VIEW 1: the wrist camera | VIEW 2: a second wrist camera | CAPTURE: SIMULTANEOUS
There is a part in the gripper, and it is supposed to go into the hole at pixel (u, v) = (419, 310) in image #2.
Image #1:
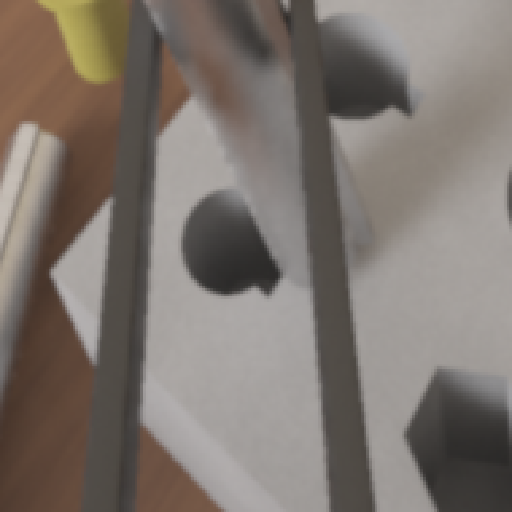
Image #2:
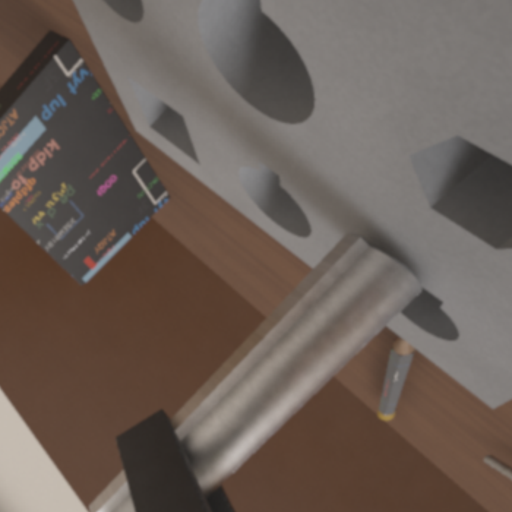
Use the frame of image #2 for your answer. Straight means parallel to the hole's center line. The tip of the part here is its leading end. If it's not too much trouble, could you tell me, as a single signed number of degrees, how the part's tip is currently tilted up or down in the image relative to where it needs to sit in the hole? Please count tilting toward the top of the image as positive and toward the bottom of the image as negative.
+5°

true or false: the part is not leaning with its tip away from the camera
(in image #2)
true

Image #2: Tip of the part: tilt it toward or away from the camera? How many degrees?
Away, 6°

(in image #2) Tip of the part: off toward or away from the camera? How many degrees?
Toward, 6°

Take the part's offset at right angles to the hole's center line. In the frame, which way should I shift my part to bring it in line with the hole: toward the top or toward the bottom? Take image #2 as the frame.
bottom

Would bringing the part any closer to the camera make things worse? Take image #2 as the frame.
Yes

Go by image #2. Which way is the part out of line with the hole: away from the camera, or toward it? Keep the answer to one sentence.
It is out of line toward the camera.
